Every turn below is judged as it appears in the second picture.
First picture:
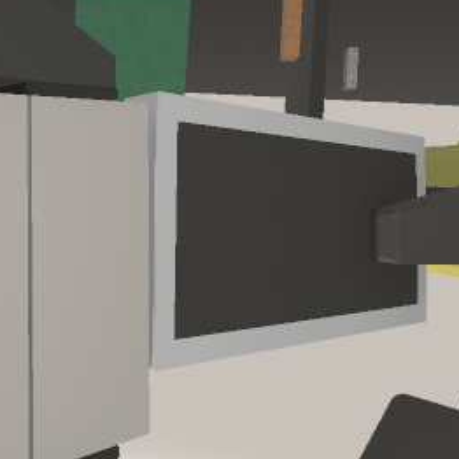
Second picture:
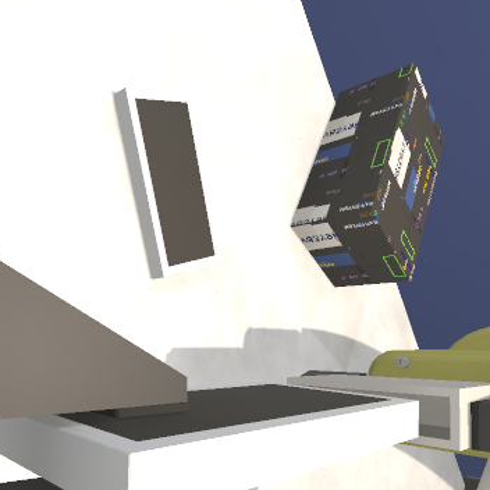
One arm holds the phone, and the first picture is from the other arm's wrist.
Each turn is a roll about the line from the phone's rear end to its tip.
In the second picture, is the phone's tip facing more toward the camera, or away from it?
away

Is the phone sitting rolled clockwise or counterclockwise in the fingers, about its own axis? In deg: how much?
clockwise, 3°
